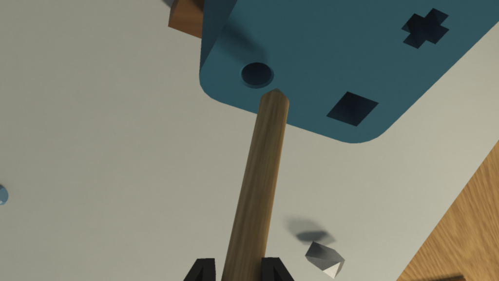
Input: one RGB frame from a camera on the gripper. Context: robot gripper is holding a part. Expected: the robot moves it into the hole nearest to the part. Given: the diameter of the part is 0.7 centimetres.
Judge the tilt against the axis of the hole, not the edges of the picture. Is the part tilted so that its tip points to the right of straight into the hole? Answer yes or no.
yes
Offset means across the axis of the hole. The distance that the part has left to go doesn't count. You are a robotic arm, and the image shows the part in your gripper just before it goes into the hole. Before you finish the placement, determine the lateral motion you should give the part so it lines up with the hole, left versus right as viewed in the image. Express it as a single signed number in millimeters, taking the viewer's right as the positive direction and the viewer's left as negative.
-5 mm
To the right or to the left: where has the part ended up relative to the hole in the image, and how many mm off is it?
To the right, 5 mm
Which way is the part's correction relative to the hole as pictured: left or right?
Left
